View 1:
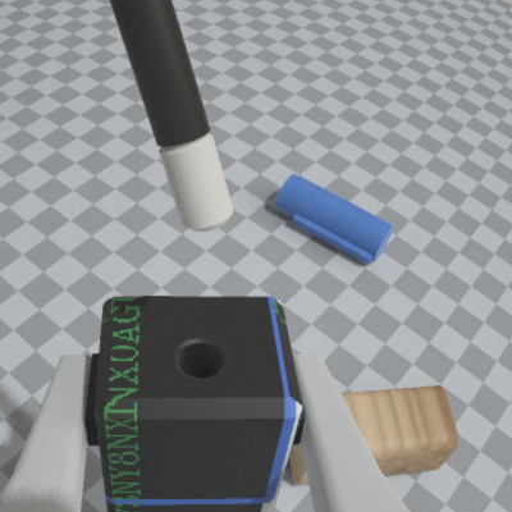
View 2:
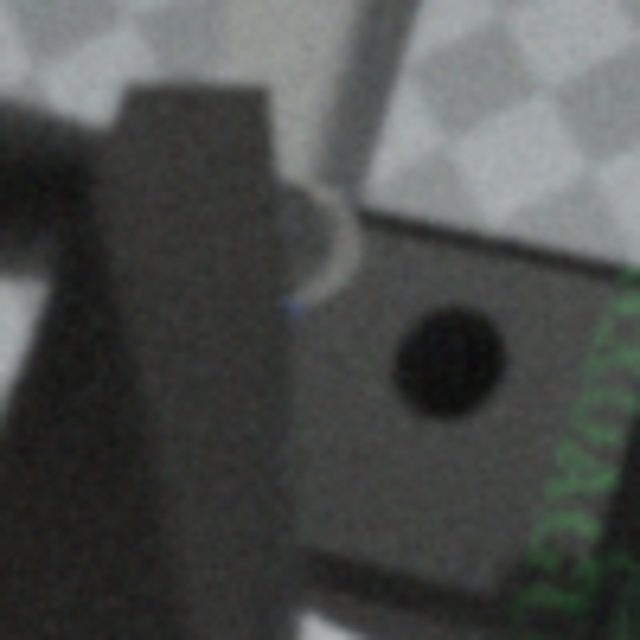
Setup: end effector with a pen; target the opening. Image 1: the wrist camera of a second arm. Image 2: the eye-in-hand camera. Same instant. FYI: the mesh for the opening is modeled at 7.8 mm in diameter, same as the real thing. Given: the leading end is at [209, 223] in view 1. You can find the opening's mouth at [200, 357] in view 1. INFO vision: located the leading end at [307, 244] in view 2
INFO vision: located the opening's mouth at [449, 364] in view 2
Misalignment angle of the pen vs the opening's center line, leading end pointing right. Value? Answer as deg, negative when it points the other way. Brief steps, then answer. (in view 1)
Leading end at [209, 223]
20 mm back along its center line: [166, 82]
If it were straight, that would be at [216, 87]
The difference has a component of 51.7 px left
At about 8.28 px/mm, that's 51.7 / 8.28 = 6.2 mm
Its rear end leans asin(6.2 / 20) = 18° that way, so its leading end points right
=> 18
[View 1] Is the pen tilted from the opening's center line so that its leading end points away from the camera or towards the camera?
Towards
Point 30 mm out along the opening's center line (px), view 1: [210, 203]
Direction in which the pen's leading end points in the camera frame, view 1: [0.29, 0.81, 0.51]
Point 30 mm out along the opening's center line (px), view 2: [287, 226]
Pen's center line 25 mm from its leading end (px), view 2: [230, 230]
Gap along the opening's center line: 26.7 mm
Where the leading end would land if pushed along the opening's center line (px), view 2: [449, 364]
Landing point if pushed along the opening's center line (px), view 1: [200, 357]
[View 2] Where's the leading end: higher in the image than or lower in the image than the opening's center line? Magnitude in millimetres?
0.1 mm lower
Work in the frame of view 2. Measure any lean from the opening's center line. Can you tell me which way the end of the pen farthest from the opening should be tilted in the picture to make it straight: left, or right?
Left
